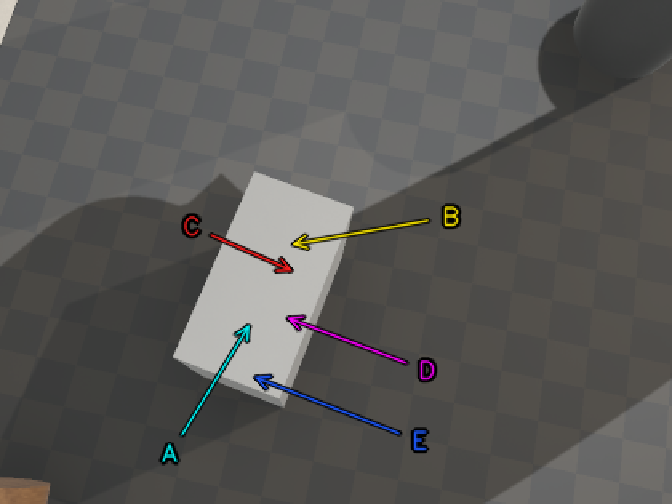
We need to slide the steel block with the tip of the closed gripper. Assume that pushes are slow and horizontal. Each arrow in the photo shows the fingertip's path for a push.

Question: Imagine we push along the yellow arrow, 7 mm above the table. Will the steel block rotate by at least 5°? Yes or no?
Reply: Yes
